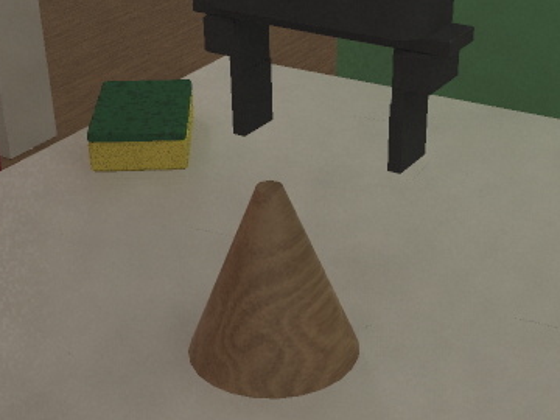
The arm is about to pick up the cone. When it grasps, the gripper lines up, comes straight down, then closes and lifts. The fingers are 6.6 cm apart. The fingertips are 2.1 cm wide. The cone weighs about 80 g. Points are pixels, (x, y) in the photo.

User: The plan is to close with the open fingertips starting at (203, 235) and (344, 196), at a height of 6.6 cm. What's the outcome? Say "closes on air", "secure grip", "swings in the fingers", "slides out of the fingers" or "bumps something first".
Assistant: secure grip
